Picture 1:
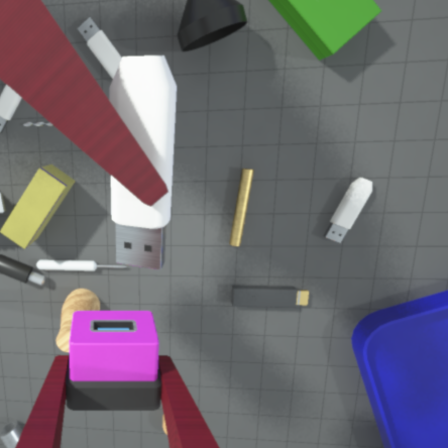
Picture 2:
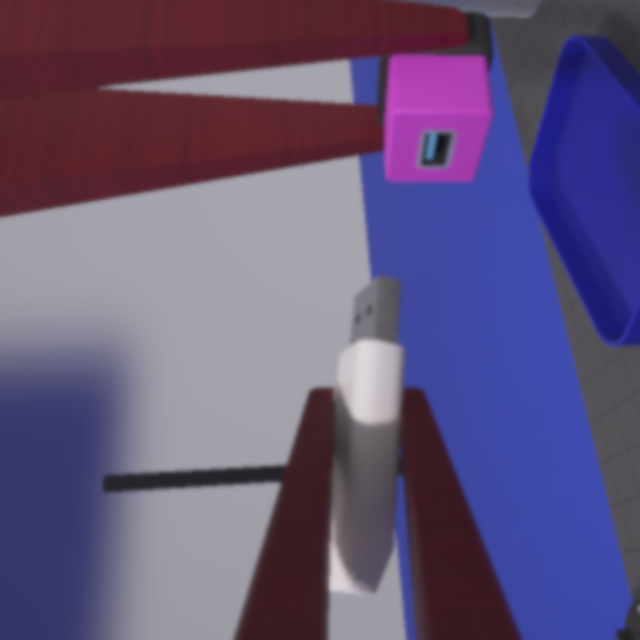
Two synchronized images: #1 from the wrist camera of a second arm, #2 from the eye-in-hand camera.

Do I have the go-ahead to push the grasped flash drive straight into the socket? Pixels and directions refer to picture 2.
Not yet. Swing the grasped flash drive's rear end 5 deg right, pivoting on its tip. Turn it 22 deg counterclockwise, as seen from its rear end. Move the grasped flash drive 12.3 mm right and 5.4 mm closer to the camera. Then push it straight in.

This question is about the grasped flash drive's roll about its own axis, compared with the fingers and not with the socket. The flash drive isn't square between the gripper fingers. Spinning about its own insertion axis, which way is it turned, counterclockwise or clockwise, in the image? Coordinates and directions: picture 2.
clockwise
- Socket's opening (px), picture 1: [113, 325]
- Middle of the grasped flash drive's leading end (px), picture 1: [140, 262]
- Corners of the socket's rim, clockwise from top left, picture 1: [93, 321], [132, 321], [134, 330], [93, 330]
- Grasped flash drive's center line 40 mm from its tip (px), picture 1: [142, 101]
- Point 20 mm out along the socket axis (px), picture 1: [113, 266]
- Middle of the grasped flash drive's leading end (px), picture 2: [377, 287]
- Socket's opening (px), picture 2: [435, 149]
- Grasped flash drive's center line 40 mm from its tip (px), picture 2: [357, 526]
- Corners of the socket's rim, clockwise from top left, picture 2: [426, 132], [452, 132], [445, 165], [420, 165]
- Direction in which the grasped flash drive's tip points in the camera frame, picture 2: [0.09, -0.83, 0.55]
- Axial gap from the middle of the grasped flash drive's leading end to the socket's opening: 26.2 mm
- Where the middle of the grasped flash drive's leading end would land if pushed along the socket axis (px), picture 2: [375, 166]
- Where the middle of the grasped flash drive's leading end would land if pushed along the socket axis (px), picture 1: [137, 348]
